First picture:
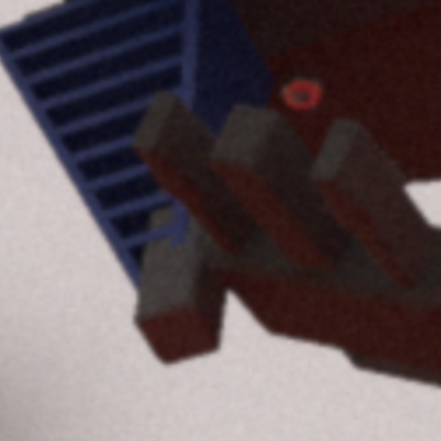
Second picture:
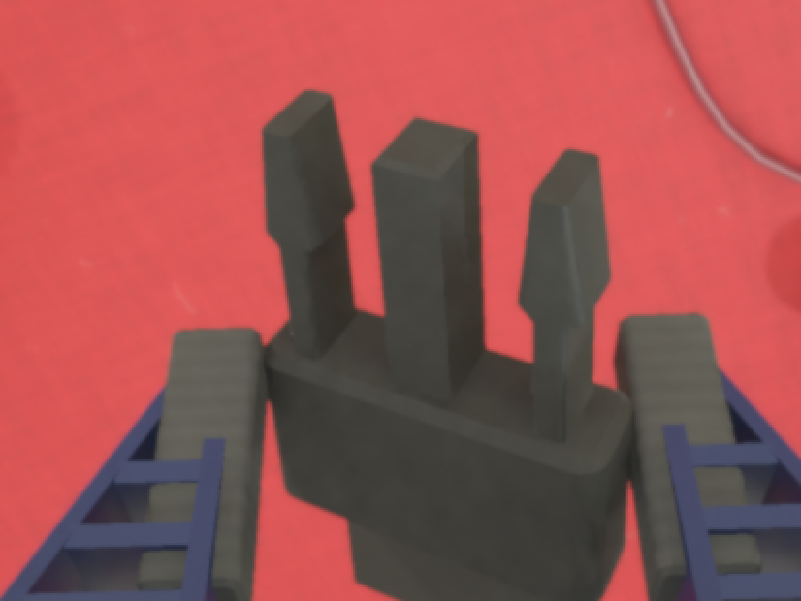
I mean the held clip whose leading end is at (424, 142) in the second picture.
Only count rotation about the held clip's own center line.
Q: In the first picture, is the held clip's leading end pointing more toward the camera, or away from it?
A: Toward

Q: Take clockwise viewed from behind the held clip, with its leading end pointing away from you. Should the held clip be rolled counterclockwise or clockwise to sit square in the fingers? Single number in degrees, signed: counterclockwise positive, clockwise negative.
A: -28

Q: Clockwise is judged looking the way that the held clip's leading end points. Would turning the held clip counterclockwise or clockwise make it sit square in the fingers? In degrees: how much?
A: Clockwise, 28°

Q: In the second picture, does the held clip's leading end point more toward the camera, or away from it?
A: Toward

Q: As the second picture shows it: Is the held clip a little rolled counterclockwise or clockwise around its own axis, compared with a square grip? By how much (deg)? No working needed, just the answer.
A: Clockwise, 28°

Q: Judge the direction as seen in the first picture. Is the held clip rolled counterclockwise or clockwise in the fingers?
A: Clockwise
